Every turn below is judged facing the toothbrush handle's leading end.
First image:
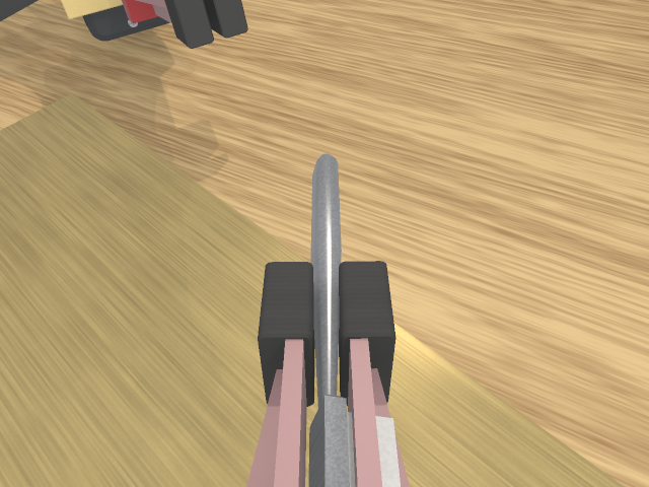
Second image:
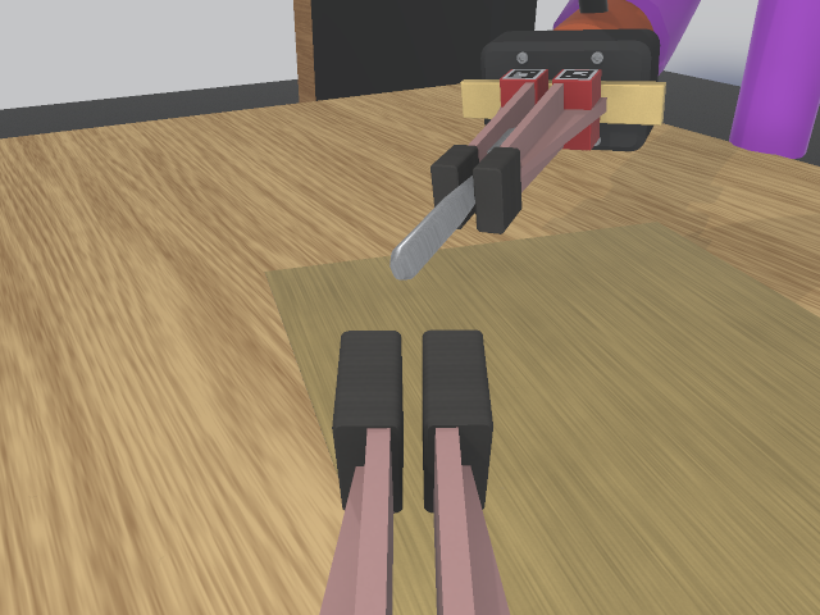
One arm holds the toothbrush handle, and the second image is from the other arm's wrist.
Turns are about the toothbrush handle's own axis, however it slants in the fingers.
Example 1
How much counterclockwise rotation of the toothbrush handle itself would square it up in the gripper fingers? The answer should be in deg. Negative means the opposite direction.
-15
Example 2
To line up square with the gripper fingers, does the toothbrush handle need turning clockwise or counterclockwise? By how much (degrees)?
Clockwise, 15°
